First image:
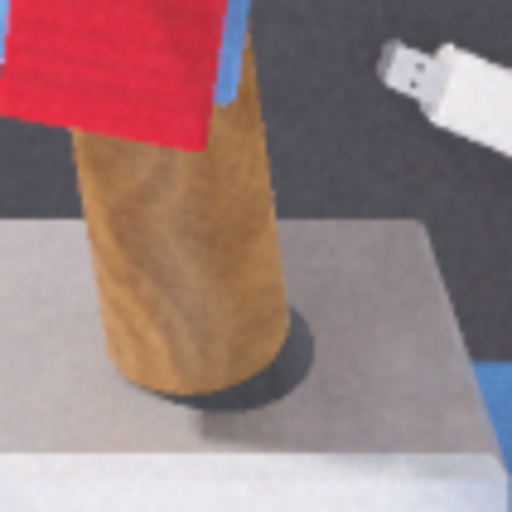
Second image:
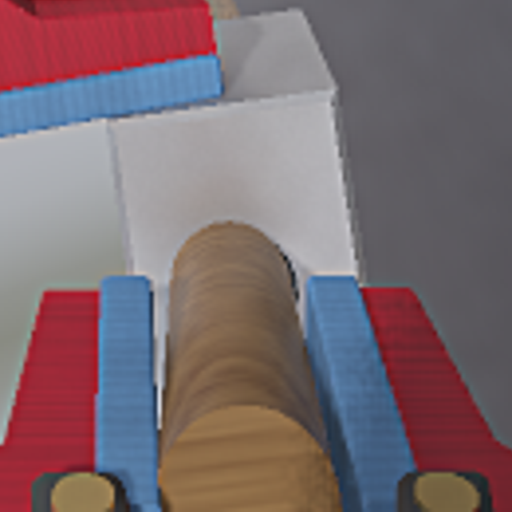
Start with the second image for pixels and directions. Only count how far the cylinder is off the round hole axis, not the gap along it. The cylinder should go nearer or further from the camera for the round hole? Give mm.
Further, 1.5 mm.

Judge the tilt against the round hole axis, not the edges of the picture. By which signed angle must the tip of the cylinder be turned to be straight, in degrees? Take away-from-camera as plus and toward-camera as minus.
-8°

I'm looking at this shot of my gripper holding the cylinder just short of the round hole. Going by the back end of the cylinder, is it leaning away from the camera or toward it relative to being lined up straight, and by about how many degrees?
Toward the camera, 8°

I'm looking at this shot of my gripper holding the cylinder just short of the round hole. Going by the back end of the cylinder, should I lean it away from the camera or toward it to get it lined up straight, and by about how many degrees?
Away from the camera, 8°
